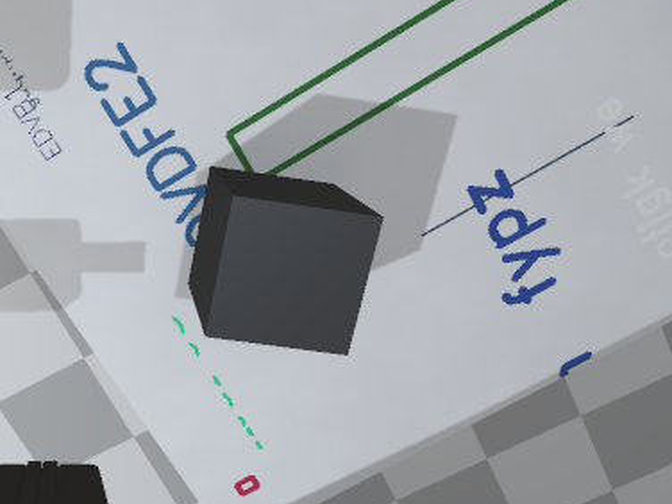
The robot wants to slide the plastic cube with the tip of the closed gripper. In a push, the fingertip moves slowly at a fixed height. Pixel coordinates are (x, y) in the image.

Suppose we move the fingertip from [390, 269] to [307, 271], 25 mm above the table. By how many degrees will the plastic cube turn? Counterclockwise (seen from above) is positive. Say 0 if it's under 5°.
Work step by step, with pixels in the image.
In the image, it goes mostly left.
The center of mass is at [274, 254].
The push's line passes below the center of mass.
Pushing left, below the center of mass, turns it clockwise.
Answer: -10
